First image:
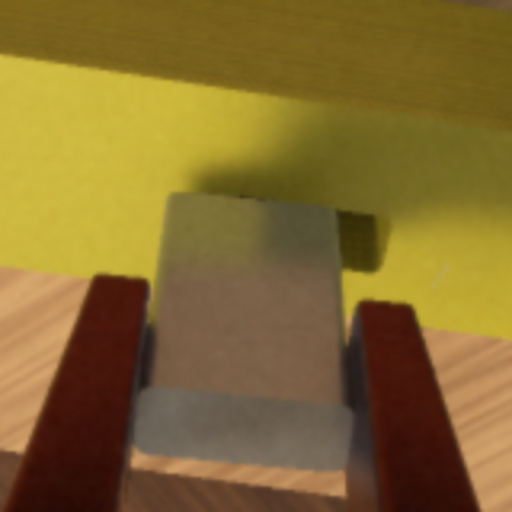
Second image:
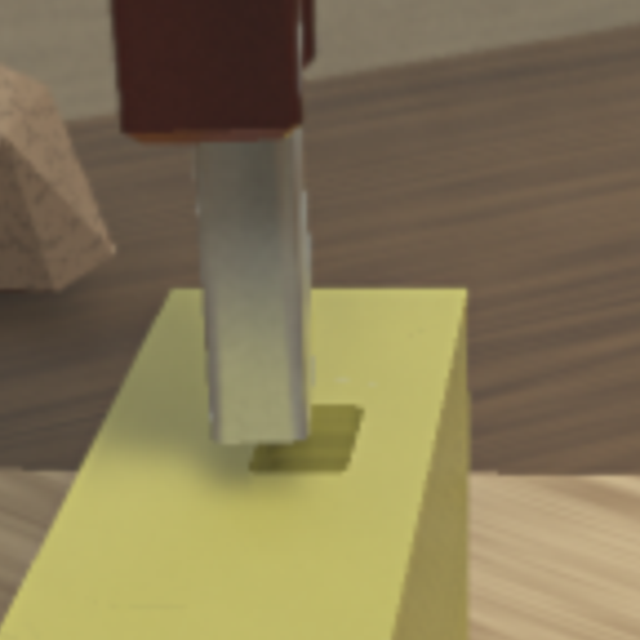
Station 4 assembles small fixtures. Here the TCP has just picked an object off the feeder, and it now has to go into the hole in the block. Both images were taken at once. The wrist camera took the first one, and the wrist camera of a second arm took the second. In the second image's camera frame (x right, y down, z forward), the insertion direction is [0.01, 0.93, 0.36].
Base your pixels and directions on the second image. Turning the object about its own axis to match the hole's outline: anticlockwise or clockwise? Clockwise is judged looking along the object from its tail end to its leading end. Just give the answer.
Clockwise
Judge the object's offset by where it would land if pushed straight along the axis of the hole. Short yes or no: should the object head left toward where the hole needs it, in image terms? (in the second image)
No
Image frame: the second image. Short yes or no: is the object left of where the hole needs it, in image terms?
Yes
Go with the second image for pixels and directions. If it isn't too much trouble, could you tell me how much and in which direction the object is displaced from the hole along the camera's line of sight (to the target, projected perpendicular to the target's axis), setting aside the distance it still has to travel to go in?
6.2 mm toward the camera
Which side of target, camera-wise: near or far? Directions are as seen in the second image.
Near.
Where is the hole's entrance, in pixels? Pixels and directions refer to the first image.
(304, 234)
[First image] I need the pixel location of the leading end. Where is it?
(249, 228)
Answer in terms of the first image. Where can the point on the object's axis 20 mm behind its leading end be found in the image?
(245, 337)
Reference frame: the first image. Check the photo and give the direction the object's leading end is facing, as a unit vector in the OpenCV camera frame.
[0.02, -0.38, 0.92]
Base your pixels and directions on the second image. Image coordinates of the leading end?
(264, 407)
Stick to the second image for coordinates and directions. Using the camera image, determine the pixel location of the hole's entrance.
(307, 438)
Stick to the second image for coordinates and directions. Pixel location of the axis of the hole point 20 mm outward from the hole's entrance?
(301, 181)
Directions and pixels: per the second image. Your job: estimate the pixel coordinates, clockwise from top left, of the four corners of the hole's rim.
(271, 404), (366, 404), (346, 474), (245, 473)
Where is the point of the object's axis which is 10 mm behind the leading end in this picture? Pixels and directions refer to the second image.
(257, 277)
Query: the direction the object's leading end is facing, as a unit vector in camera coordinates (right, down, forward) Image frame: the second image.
[0.04, 0.93, 0.36]
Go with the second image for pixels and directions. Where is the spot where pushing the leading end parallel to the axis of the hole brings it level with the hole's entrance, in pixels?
(266, 462)
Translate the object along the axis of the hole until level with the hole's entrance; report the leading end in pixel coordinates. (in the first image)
(249, 206)
